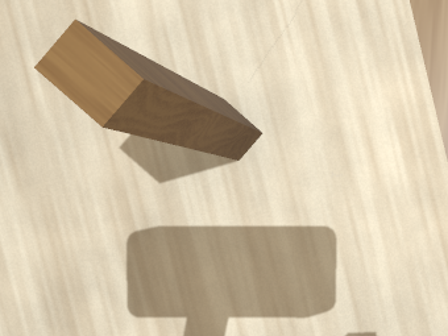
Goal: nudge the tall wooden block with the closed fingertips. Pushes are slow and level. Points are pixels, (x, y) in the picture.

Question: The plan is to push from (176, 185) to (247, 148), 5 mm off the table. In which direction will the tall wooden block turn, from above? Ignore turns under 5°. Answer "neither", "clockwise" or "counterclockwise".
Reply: counterclockwise

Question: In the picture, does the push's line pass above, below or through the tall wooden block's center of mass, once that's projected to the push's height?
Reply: Below it

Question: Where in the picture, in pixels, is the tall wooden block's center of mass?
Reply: (179, 109)

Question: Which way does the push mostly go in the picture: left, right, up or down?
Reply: right
